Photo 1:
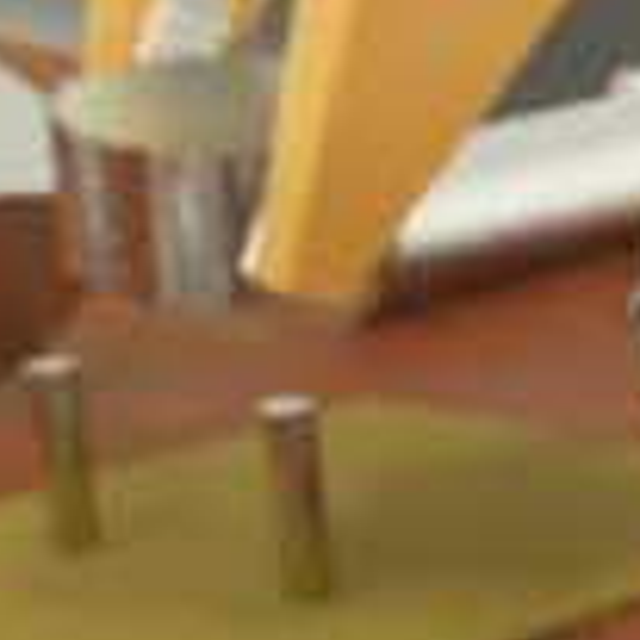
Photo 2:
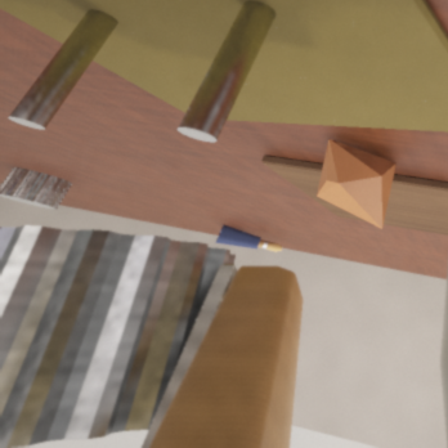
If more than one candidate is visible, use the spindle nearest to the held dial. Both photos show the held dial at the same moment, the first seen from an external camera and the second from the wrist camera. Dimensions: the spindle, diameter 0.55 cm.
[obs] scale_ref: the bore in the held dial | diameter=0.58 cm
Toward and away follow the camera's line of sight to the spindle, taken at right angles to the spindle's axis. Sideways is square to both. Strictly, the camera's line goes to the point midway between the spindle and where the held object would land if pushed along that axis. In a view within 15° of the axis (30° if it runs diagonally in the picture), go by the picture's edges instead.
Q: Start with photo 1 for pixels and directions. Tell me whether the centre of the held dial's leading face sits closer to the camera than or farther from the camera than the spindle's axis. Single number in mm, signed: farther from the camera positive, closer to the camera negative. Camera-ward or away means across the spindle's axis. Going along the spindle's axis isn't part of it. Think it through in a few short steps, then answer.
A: Photo 1: leading end at (234, 251), spindle at (286, 405)
Photo 2: leading end at (88, 248), spindle at (197, 134)
Let g be the gap along the axis, d the offset away from photo 1's camera, and s the offset to the right in photo 1
s ≈ -3.3 mm
In photo 1 it looks 16.6 mm out along the axis: 0.97 g + 0.23 d = 16.6
In photo 2 it looks -5.5 mm across the axis (right is positive): -0.99 d - 0.17 s = -5.5
Solving: g = 15.7 mm, d = 6.1 mm
Answer: 6.1

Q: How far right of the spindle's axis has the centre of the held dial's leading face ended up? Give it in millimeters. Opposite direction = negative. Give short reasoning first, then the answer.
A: Leading end at (234, 251), spindle at (286, 405)
Gap along the axis ≈ 15.6 mm
Pushed straight on, it lands at (252, 395)
Its miss has a component of 31.8 px left
Scale that way ≈ 9.71 px/mm
Offset = 31.8 / 9.71 = 3.3 mm
Answer: -3.3

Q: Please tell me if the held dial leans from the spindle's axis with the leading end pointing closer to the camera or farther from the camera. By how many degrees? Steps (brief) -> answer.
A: If it were straight, the held dial would be seen about 80° from end-on
It's seen about 70° from end-on
Its rear end leans 80 - 70 = 10° closer to the camera, so its leading end points farther from the camera
Answer: Farther, 10 degrees

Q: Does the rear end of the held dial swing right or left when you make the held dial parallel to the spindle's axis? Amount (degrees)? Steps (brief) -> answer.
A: Leading end at (234, 251)
10 mm back along its center line: (227, 160)
If it were straight, that would be at (222, 156)
The difference has a component of 4.6 px right
At about 9.96 px/mm, that's 4.6 / 9.96 = 0.5 mm
Its rear end leans asin(0.5 / 10) = 3° that way, so its leading end points left
Answer: Left, 3 degrees
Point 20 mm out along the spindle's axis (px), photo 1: (262, 218)
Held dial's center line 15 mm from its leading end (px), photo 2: (25, 405)
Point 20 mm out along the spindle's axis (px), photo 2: (114, 300)
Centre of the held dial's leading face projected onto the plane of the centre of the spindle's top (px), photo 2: (154, 128)
